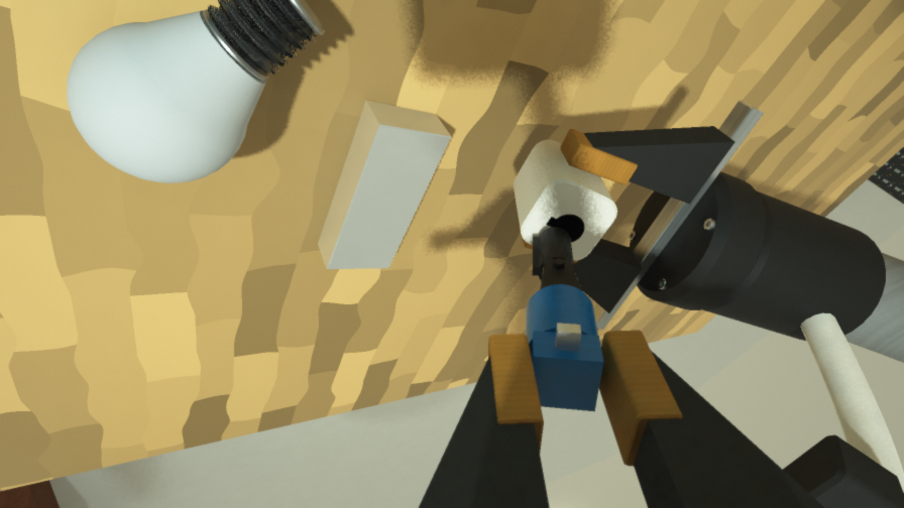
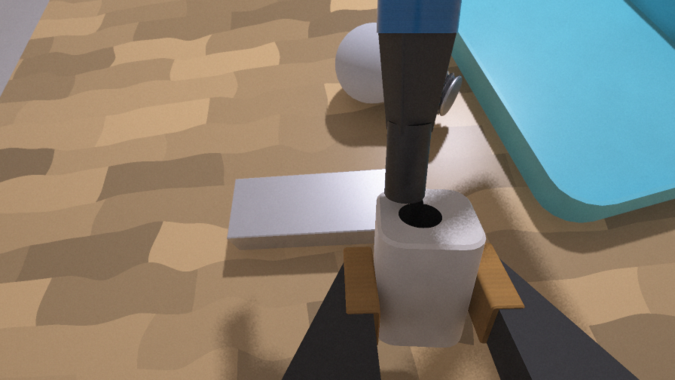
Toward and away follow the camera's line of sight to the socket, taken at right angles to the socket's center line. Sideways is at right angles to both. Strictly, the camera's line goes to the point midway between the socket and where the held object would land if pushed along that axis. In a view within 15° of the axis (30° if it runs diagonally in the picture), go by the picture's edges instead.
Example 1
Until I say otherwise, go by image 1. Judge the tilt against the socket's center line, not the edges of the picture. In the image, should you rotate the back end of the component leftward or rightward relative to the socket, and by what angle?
Rightward, 5°

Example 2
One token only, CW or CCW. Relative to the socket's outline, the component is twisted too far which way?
CCW

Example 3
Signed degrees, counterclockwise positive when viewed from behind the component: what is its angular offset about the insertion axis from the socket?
+27

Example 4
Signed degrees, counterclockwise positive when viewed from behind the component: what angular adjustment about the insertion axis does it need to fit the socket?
-27

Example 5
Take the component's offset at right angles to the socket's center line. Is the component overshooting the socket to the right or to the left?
left

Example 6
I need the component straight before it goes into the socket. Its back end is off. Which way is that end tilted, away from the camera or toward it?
Toward the camera.
